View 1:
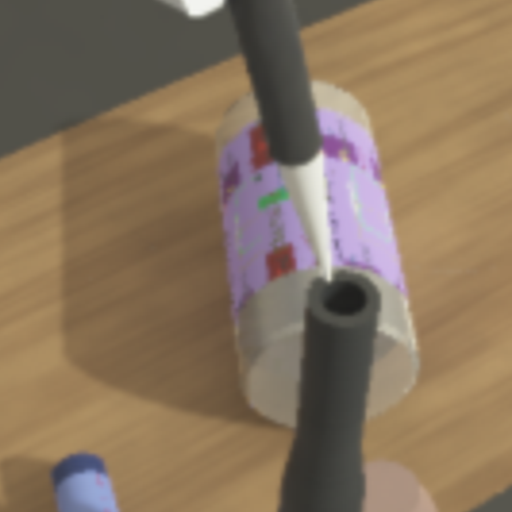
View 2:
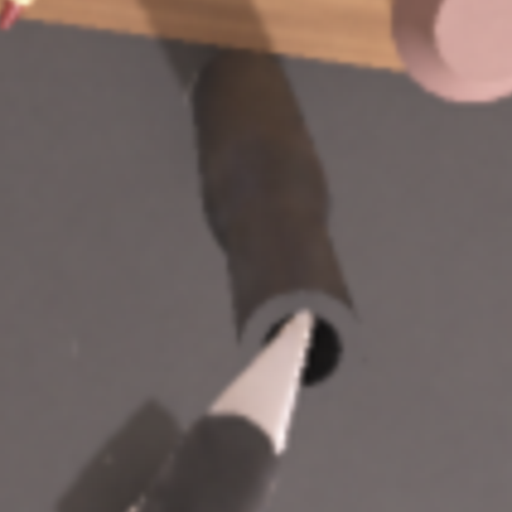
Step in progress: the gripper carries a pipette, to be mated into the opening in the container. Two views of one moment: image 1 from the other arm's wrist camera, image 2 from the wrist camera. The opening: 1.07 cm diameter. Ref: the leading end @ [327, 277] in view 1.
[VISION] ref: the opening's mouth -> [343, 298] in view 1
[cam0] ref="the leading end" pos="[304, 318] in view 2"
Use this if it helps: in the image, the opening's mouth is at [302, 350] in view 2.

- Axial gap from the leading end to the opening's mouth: 2.3 mm
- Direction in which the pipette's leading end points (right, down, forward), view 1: [0.21, 0.47, 0.86]
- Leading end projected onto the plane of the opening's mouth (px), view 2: [303, 312]
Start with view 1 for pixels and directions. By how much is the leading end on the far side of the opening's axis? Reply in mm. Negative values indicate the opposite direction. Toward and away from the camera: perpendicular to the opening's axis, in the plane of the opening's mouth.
+3.5
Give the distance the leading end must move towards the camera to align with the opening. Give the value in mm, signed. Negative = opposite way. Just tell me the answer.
+3.5
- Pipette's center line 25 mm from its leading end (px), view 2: [269, 383]
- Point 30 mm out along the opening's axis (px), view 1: [353, 202]
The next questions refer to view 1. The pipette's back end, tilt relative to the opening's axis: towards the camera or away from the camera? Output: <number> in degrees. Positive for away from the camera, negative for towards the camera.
-10
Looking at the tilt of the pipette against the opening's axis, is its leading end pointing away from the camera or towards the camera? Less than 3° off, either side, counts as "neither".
Away
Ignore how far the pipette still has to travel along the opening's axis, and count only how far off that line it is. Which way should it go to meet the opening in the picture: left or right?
Right
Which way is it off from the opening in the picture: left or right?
Left
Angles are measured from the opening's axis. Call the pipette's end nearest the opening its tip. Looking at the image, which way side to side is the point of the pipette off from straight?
Right
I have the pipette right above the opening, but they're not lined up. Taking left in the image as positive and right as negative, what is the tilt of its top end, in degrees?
10°
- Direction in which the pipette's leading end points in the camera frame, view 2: [0.25, -0.33, 0.91]
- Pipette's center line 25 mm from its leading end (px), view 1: [312, 213]
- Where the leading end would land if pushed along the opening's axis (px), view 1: [326, 284]
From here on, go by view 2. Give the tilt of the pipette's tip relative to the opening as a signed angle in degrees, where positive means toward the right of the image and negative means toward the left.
+14°
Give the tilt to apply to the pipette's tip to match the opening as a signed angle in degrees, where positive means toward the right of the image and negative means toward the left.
-14°
